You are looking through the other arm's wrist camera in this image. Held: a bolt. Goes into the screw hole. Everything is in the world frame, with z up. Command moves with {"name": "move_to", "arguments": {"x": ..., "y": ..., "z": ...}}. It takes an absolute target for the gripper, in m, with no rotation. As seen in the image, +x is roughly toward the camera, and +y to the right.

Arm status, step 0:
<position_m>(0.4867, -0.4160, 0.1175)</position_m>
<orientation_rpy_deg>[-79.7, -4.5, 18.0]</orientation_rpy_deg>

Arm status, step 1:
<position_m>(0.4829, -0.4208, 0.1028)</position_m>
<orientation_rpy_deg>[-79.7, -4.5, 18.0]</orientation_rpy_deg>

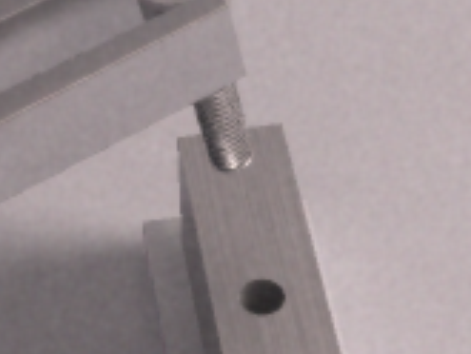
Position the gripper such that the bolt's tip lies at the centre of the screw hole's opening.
{"name": "move_to", "arguments": {"x": 0.4949, "y": -0.4164, "z": 0.0777}}
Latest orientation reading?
[-79.7, -4.5, 18.0]
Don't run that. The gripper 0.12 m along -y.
{"name": "move_to", "arguments": {"x": 0.4829, "y": -0.5408, "z": 0.1028}}
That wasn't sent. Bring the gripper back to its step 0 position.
{"name": "move_to", "arguments": {"x": 0.4867, "y": -0.4160, "z": 0.1175}}
